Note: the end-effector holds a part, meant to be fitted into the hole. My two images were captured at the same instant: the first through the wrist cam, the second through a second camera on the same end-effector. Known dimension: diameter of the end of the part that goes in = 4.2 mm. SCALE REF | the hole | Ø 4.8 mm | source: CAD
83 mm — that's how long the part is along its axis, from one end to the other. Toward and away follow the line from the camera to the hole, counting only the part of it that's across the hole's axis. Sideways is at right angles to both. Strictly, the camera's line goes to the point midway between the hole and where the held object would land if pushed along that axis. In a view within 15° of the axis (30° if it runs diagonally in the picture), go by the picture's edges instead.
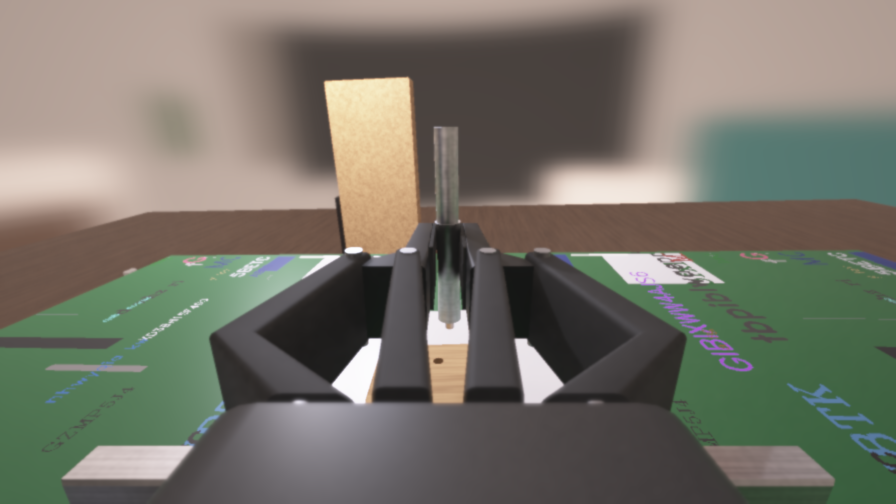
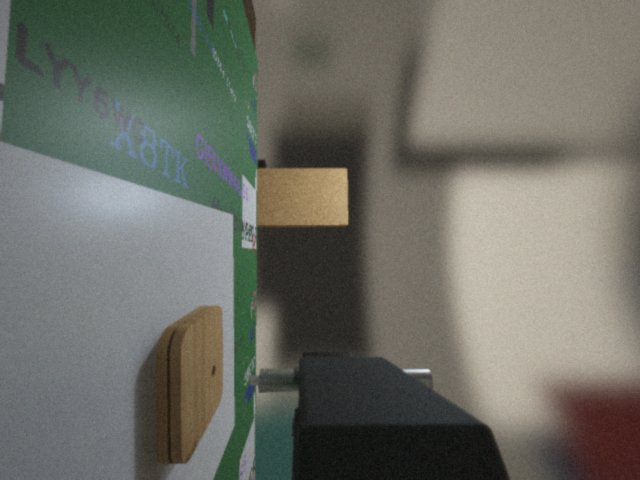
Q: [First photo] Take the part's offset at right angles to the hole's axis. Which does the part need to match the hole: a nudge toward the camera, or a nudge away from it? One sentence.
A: It needs a nudge toward the camera.
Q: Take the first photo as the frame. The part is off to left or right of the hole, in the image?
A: Right
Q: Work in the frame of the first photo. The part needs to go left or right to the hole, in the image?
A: Left
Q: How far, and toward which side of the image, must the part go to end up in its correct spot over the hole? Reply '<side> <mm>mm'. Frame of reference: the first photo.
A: left 5.7mm
